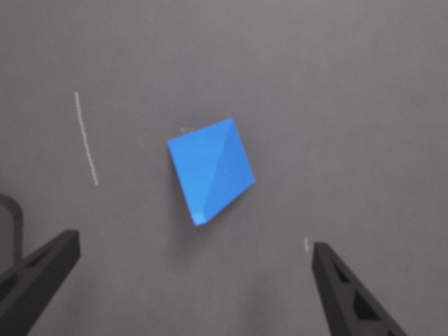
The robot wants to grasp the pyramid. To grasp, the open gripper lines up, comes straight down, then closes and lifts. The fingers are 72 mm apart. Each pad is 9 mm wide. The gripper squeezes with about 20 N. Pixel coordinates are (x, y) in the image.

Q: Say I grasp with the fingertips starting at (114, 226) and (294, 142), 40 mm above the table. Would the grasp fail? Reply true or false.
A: false
